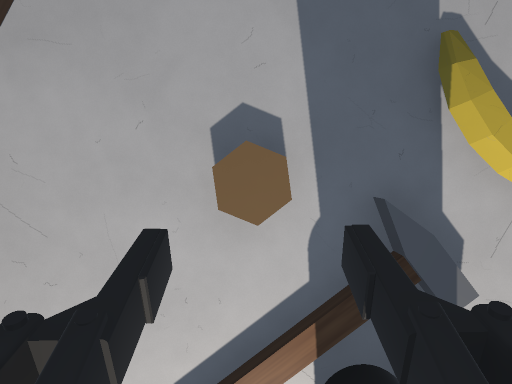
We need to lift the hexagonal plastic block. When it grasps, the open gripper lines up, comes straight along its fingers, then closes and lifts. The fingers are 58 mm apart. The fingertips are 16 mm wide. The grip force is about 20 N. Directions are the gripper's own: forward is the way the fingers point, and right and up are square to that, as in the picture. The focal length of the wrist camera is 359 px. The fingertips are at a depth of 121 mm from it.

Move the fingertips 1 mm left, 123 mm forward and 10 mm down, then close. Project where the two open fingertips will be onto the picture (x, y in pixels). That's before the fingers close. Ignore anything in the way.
[209, 161] and [297, 160]

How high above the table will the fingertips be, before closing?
18 mm

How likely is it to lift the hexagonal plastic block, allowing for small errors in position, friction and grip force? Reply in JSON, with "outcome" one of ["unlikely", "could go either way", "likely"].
{"outcome": "could go either way"}
